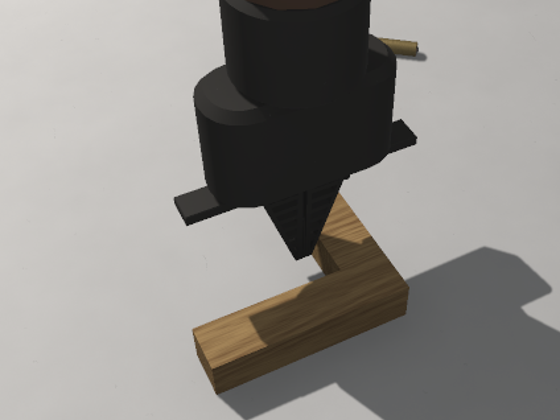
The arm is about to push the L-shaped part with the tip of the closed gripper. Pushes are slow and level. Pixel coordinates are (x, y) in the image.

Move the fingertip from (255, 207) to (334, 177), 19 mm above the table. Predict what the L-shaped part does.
It slides, and turns clockwise by about 25° (seen from above).
